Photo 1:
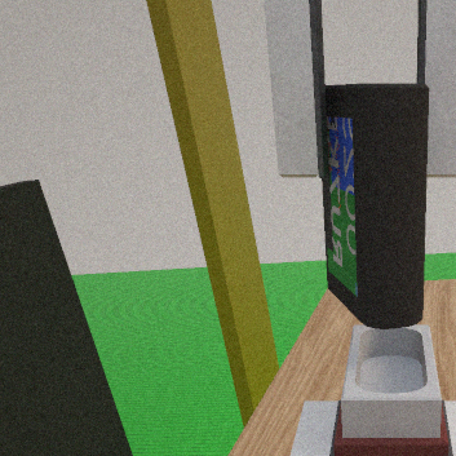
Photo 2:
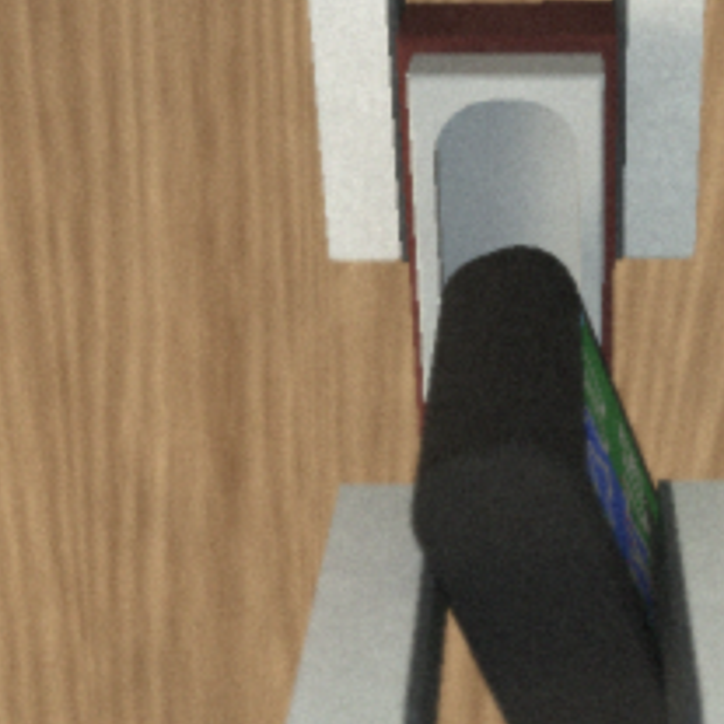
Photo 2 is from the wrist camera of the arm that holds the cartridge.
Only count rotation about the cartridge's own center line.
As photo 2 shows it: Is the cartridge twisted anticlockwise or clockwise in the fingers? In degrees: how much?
Anticlockwise, 20°
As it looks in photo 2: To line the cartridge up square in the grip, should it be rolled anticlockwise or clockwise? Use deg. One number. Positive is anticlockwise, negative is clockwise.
-20
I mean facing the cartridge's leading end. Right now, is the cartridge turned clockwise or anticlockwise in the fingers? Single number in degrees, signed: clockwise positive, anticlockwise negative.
20
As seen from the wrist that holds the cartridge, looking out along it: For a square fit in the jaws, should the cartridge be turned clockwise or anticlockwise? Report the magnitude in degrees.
Clockwise, 20°
